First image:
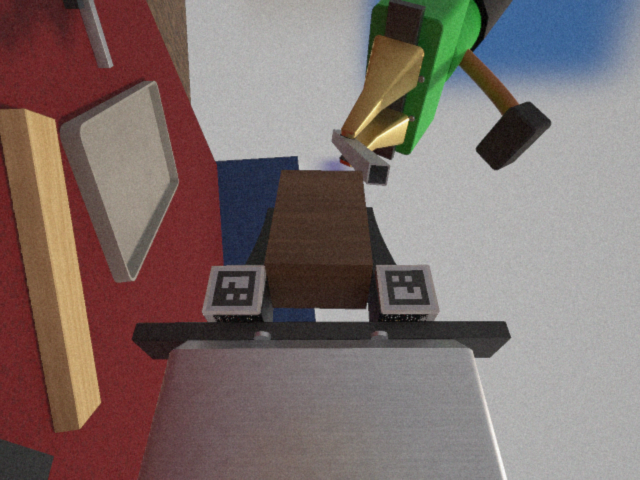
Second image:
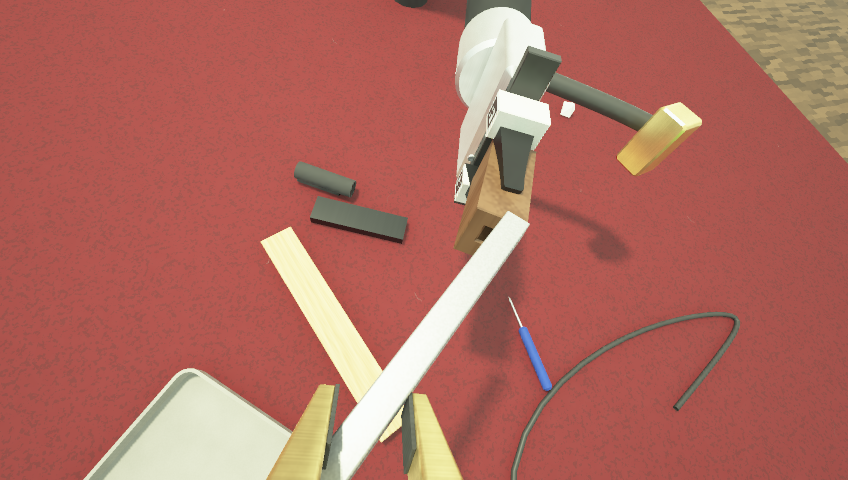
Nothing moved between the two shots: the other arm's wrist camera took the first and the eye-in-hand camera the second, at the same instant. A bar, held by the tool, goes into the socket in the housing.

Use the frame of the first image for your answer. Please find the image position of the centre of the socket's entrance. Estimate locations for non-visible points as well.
(325, 189)
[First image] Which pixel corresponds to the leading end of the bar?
(378, 174)
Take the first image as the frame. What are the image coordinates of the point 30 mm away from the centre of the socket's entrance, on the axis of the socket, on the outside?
(325, 154)
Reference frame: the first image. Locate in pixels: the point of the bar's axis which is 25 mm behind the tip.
(366, 163)
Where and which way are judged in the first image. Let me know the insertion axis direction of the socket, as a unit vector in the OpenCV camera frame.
[-0.03, 0.69, -0.73]
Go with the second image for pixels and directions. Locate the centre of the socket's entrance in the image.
(491, 238)
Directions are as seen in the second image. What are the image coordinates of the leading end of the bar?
(514, 224)
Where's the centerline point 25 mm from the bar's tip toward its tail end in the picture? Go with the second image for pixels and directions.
(482, 267)
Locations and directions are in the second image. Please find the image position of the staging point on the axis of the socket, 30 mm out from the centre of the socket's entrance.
(481, 292)
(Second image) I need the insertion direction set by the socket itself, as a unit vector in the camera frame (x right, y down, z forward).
[0.26, -0.76, 0.60]
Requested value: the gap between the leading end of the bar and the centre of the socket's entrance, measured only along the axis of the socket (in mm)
10.0 mm
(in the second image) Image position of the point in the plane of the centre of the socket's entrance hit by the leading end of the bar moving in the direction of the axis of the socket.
(517, 206)
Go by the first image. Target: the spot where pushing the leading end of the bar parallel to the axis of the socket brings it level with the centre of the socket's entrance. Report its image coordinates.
(380, 187)
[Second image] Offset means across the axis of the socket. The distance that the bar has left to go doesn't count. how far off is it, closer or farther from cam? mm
closer, 22.6 mm
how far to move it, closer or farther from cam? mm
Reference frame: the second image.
farther, 22.6 mm
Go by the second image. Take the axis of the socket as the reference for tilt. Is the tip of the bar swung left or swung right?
It's swung right.
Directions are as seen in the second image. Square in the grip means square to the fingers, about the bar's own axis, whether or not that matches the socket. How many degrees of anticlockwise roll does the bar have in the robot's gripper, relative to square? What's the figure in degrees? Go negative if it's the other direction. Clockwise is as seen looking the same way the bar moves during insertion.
11
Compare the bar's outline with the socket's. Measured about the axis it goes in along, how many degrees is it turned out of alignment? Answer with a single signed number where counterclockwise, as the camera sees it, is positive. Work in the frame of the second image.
+7 degrees
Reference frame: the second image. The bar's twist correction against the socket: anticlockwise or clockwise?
The twist correction is clockwise.
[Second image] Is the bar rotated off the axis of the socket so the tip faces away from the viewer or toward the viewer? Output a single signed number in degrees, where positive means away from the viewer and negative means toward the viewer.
-1
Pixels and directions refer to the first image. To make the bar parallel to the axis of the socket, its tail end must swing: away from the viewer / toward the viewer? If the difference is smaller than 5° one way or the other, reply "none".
toward
